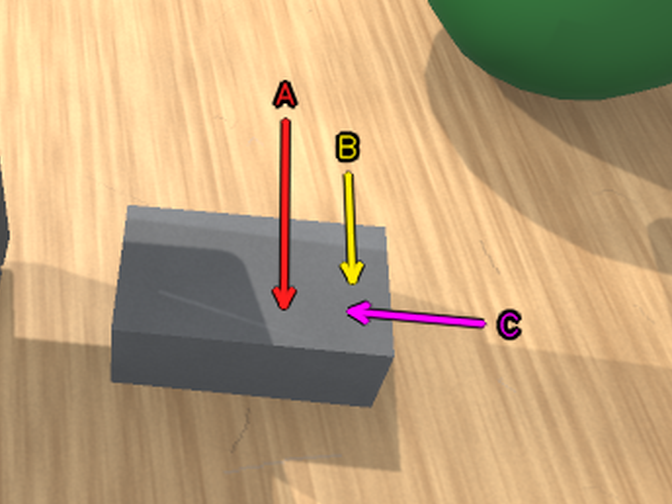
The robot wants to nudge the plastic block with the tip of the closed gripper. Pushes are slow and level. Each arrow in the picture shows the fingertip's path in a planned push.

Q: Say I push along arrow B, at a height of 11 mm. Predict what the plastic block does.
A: It slides, and turns clockwise by about 25° (seen from above).
